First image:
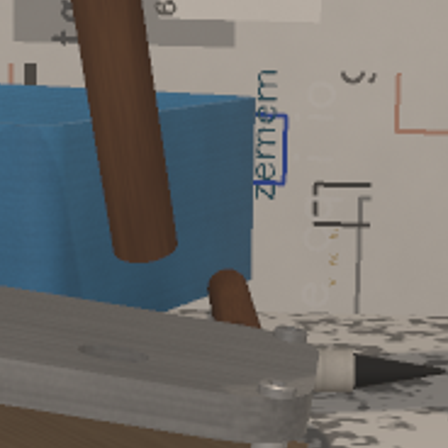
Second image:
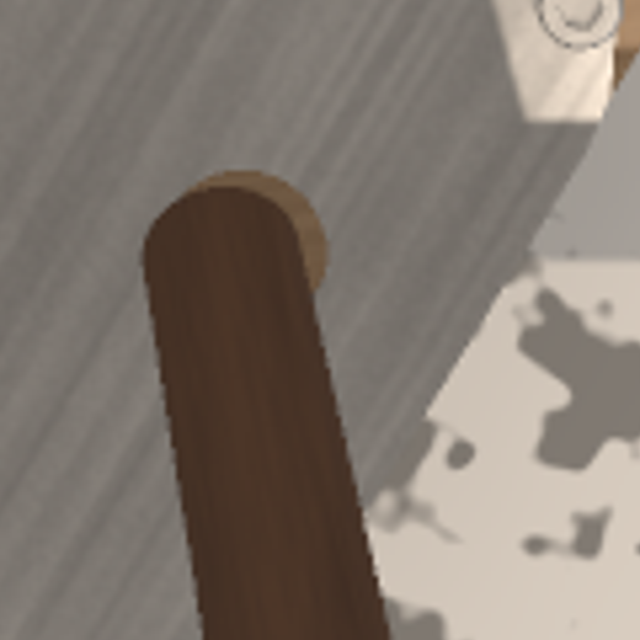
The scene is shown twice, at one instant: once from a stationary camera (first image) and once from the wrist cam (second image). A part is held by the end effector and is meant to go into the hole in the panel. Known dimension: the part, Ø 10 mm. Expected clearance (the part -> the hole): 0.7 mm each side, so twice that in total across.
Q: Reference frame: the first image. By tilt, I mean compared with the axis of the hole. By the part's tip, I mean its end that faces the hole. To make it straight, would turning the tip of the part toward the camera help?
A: Yes
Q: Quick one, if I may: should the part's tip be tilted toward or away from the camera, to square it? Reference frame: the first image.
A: Toward
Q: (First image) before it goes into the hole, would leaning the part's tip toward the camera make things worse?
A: no
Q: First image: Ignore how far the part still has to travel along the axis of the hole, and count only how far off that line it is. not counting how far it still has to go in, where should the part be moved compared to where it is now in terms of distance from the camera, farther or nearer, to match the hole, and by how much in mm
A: nearer, 1 mm
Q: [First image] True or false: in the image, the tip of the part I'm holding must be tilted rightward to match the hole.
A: False
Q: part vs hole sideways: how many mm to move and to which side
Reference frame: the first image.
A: 3 mm, left
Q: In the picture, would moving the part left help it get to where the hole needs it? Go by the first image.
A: Yes
